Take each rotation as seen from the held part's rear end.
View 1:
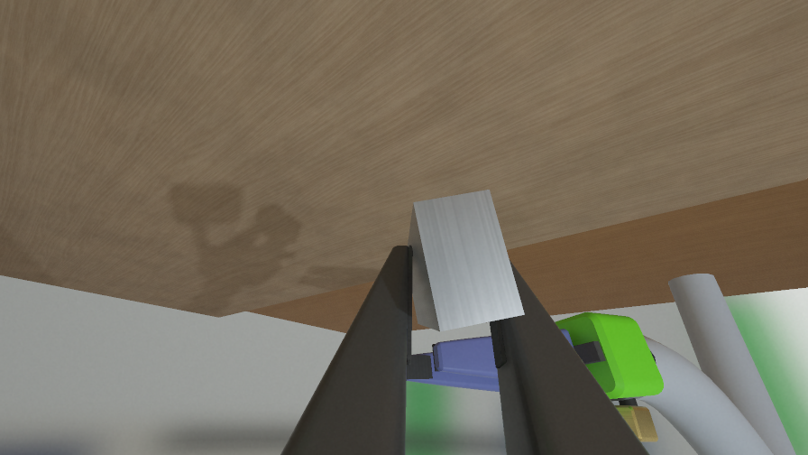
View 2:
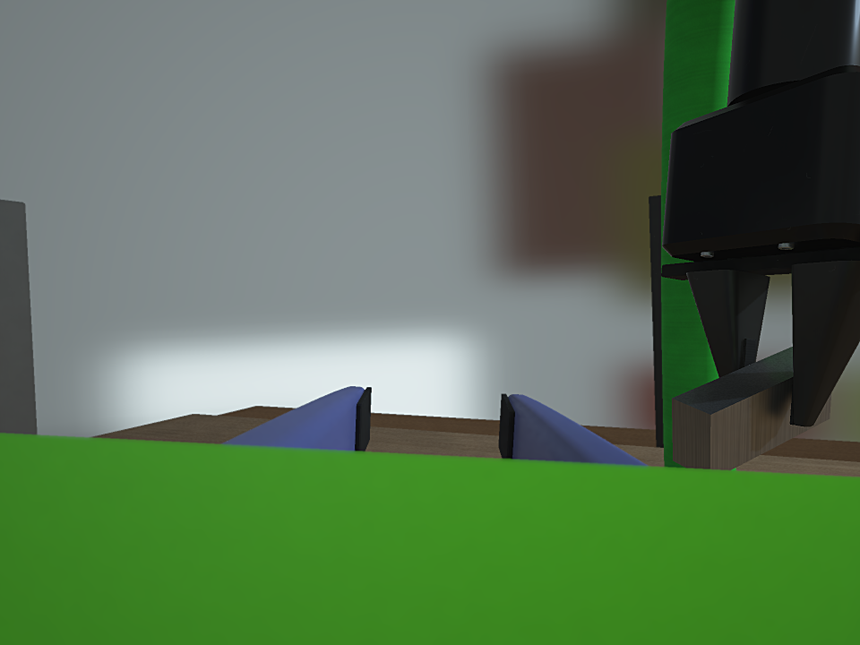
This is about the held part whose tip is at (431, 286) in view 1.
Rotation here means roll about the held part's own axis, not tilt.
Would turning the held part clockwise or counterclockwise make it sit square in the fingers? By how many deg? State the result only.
clockwise, 13°

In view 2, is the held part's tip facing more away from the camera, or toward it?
toward
